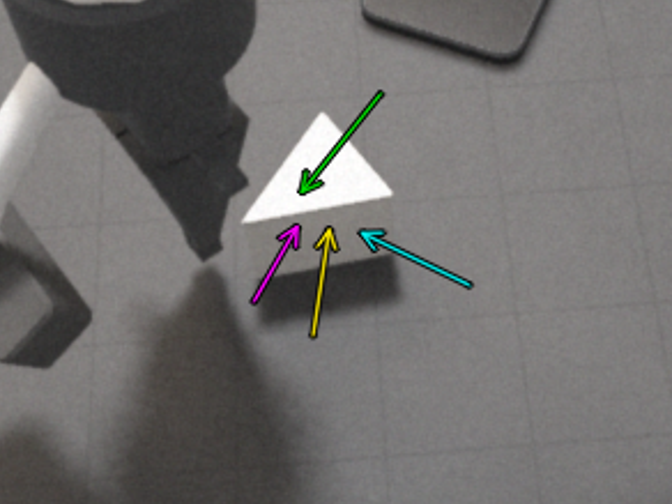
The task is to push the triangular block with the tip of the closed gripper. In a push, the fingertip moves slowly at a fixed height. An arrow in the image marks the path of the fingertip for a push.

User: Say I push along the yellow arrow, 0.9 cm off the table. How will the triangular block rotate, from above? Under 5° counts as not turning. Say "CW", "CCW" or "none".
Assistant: none
